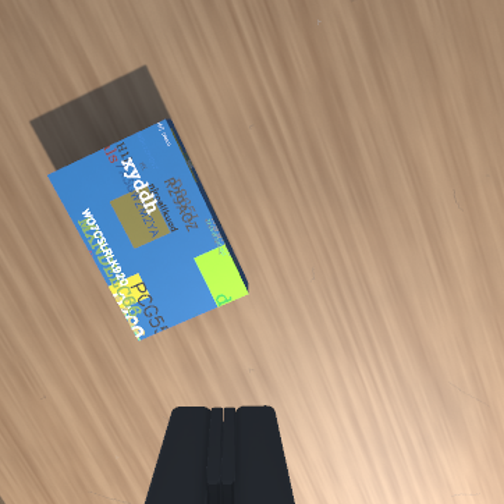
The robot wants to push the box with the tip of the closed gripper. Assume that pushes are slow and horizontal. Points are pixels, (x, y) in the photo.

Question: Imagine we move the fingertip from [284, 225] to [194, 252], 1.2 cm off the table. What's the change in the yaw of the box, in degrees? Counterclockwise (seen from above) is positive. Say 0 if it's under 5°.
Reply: -24
